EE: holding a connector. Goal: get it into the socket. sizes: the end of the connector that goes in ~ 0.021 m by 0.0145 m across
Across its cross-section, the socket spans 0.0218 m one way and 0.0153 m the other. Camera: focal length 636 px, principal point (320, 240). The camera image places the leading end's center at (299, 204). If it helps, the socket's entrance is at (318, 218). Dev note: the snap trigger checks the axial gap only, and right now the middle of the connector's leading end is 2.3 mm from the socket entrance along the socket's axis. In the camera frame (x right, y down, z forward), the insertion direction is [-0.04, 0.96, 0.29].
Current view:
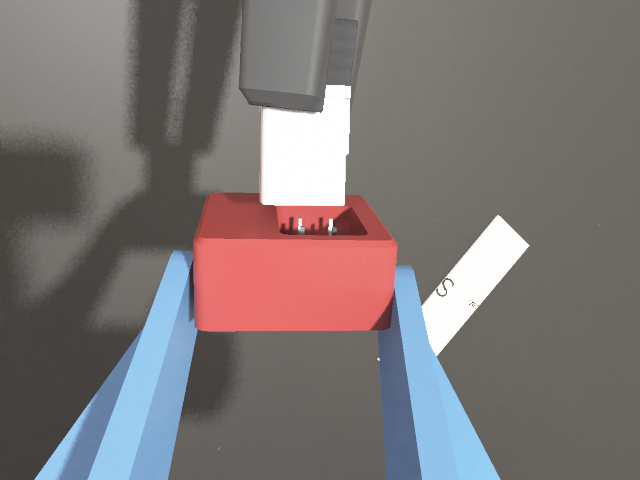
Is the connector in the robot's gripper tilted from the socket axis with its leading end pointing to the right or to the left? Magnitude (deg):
Right, 1°
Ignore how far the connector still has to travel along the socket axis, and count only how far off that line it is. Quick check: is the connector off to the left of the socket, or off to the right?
It's off to the left.
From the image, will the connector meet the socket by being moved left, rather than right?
No
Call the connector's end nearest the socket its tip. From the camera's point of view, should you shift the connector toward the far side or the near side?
The near side
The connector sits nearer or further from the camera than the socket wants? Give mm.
Further, 1 mm.
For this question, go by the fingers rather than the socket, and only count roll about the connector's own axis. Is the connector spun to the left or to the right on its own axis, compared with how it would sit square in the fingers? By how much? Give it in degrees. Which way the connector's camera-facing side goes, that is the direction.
Right, 17°
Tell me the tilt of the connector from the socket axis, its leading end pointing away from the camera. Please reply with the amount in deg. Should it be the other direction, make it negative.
-12
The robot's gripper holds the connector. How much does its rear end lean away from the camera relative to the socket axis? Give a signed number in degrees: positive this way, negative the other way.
12
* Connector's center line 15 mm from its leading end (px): (300, 122)
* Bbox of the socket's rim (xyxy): [275, 204, 369, 235]
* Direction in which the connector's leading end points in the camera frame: [-0.02, 1.00, 0.08]
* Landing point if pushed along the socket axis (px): (298, 216)
